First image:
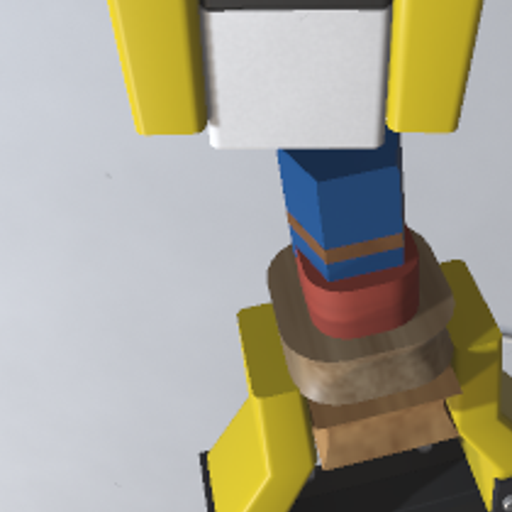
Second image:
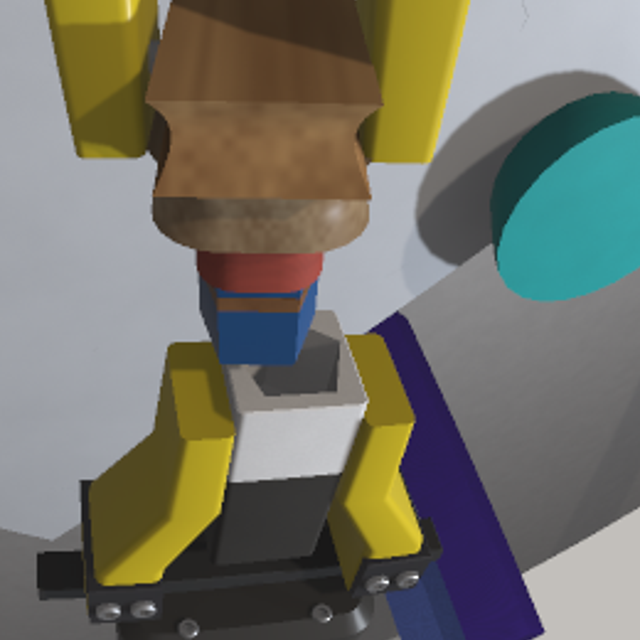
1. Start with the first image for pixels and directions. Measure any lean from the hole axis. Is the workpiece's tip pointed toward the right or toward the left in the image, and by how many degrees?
Toward the left, 7°
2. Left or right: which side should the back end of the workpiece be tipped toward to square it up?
Left
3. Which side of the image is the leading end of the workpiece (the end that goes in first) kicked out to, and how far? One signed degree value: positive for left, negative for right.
7°
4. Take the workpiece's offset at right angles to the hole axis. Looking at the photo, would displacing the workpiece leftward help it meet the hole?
Yes
